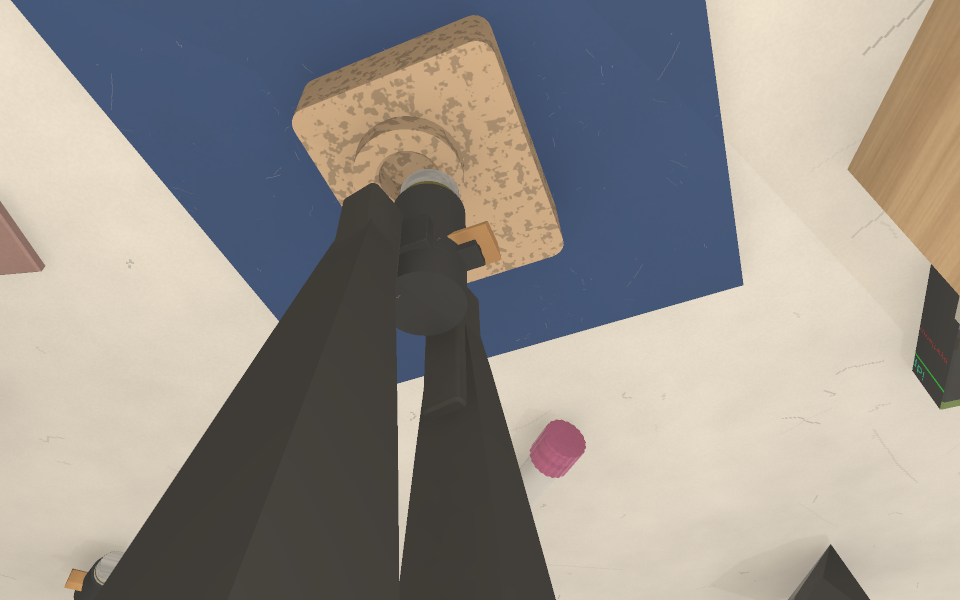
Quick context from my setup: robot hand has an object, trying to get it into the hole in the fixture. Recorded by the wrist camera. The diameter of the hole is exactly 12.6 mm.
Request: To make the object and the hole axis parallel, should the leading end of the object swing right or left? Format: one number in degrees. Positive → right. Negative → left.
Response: 0
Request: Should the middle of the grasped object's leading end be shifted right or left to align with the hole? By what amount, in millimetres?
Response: Left, 4.6 mm
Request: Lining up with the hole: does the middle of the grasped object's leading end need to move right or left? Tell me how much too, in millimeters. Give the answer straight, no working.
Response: Left, 4.6 mm
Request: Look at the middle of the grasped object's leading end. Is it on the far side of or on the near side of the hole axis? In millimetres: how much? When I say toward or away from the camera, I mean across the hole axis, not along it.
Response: Far side, 0.5 mm
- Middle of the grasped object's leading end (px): (429, 193)
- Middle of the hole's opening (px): (408, 180)
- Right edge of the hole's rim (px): (438, 183)
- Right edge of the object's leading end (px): (457, 196)
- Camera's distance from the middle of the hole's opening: 13.8 cm
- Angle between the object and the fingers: 1 degree
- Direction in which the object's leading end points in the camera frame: [-0.03, -0.66, 0.75]
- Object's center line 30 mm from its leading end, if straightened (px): (425, 288)
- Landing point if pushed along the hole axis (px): (430, 184)
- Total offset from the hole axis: 4.7 mm
